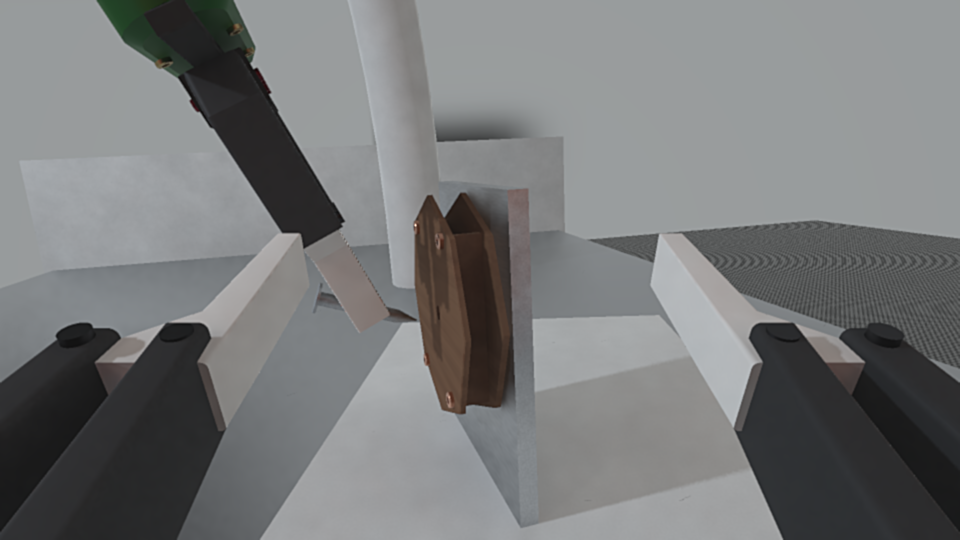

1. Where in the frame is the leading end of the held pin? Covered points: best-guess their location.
(416,320)

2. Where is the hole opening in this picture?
(438,312)

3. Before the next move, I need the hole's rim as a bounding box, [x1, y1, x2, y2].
[436, 305, 440, 320]

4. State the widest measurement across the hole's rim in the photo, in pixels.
15 px

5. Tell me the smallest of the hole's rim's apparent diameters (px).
3 px

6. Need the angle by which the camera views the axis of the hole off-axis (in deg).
78.8 degrees

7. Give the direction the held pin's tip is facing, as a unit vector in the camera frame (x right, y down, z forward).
[0.91, 0.25, 0.33]

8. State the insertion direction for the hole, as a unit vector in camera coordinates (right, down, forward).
[0.95, -0.11, 0.28]

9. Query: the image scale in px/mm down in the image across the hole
2.5

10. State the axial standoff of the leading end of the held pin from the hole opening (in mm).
8 mm

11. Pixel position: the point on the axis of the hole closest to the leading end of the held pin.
(418,315)

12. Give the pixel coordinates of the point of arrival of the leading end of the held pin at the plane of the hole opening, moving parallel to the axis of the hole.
(435,317)

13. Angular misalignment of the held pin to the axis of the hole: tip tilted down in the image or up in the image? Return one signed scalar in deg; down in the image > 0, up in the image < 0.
19.9

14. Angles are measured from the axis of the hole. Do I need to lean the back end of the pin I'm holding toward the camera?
No.

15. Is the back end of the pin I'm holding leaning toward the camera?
Yes.

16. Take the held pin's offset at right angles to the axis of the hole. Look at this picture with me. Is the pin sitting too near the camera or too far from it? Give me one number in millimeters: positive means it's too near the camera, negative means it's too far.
-6 mm
